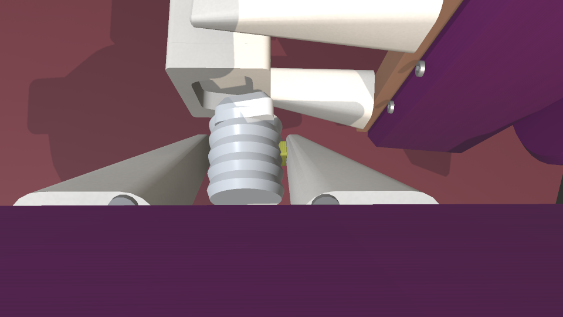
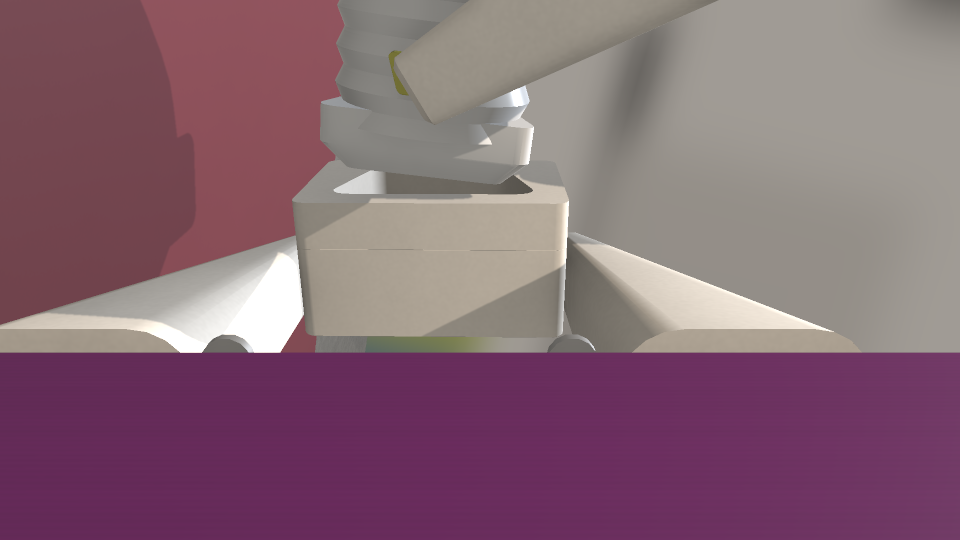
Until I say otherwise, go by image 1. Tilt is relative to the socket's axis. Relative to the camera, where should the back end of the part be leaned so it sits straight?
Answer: Away from the camera
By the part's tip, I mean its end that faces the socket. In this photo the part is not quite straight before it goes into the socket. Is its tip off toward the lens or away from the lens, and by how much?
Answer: Away from the lens, 7°
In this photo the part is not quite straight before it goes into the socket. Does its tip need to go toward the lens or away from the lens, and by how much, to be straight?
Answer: Toward the lens, 7°
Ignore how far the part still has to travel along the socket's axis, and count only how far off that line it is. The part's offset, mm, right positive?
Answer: 7 mm
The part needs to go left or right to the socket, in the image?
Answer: Left
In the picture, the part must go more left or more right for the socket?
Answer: More left
